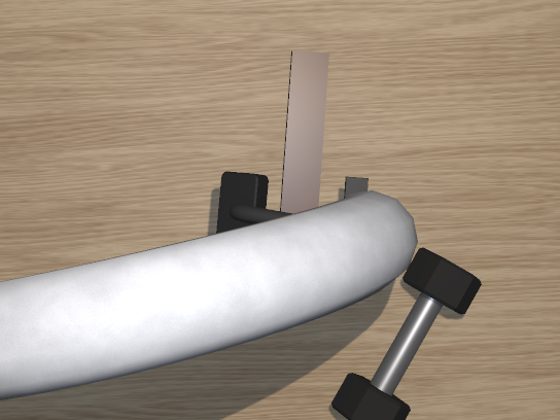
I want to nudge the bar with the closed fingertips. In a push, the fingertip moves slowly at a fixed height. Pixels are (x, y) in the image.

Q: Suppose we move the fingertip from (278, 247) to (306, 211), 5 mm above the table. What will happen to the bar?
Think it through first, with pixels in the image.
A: In the image, it goes mostly up.
The center of mass is at (303, 142).
The push's line passes right of the center of mass.
Pushing up, right of the center of mass, turns it counterclockwise.
Answer: It slides, and turns counterclockwise by about 10° (seen from above).
